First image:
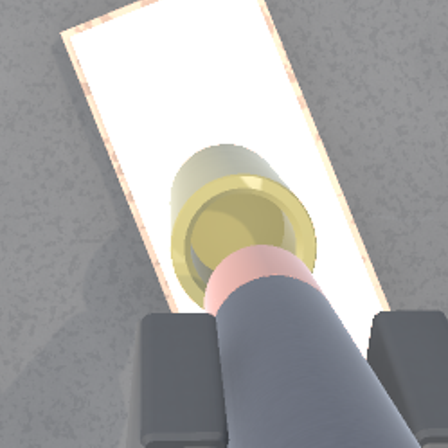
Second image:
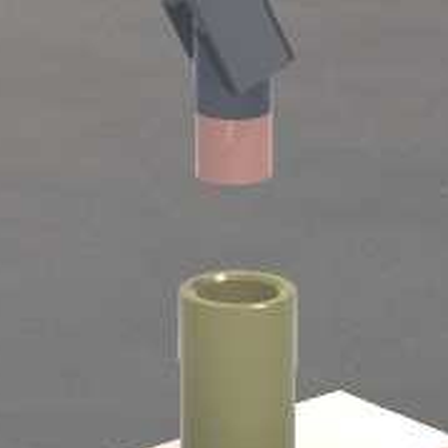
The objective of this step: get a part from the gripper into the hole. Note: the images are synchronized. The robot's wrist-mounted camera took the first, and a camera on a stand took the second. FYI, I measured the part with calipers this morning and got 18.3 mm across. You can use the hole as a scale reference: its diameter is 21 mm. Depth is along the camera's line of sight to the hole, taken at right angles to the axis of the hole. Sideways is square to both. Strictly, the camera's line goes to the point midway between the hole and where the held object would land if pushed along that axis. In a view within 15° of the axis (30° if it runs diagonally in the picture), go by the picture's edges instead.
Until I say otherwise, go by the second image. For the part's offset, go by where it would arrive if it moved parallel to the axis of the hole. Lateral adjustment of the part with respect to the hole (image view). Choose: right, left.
Right
